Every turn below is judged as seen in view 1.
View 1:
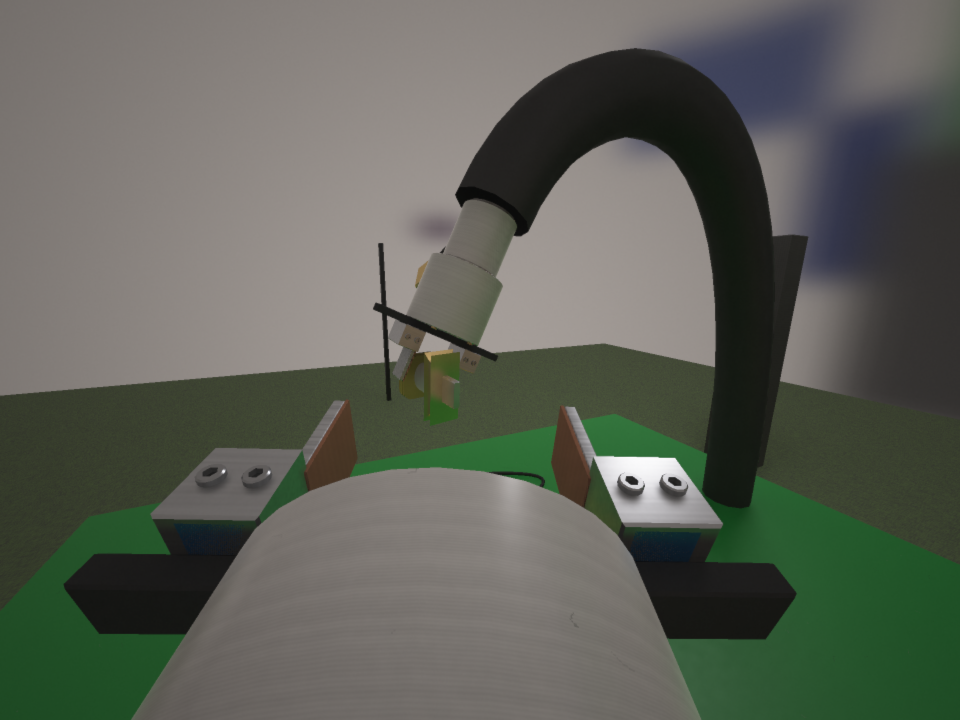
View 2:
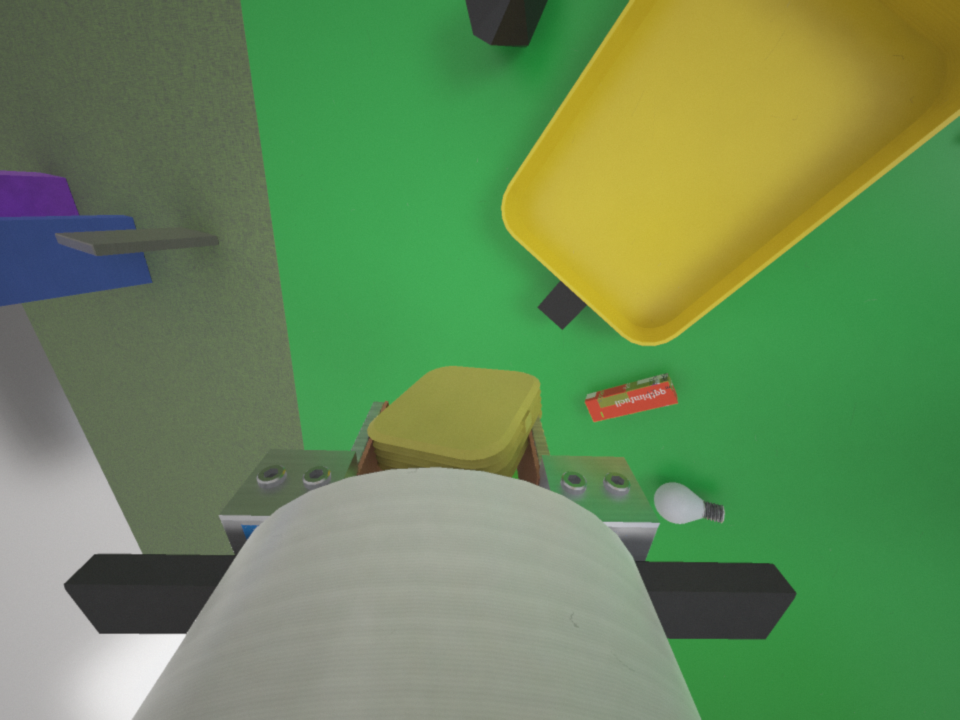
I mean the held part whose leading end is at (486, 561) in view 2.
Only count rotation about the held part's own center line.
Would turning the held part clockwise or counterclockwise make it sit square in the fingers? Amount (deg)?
25.0° clockwise
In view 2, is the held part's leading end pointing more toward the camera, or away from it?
Away
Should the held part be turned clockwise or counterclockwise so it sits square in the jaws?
Clockwise
